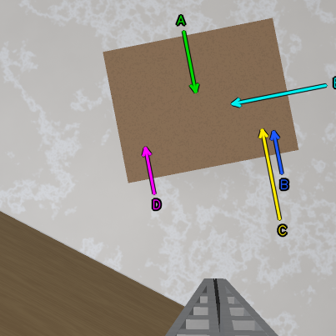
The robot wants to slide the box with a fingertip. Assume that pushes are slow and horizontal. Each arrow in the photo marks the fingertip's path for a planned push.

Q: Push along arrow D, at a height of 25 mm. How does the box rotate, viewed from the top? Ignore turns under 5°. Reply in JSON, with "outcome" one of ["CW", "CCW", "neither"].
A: {"outcome": "CW"}
